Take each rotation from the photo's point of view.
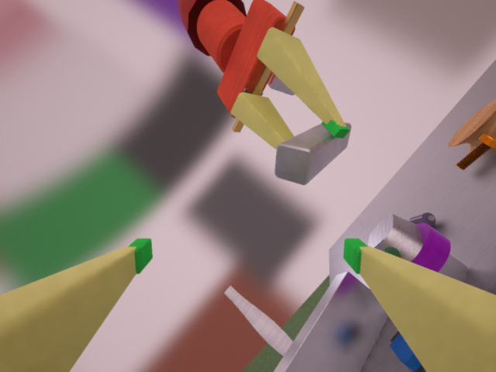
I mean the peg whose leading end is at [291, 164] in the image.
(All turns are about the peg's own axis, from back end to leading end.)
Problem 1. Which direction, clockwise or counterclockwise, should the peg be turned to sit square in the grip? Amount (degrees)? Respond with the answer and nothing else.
clockwise, 29 degrees
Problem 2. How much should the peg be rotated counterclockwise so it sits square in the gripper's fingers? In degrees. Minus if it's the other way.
-29
